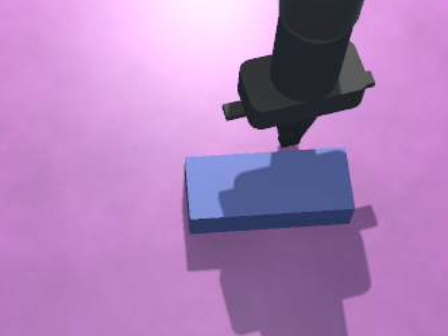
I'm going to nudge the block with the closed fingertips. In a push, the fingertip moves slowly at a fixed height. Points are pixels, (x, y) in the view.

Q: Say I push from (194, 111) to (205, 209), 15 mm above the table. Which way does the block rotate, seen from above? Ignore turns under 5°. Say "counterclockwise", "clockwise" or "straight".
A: counterclockwise
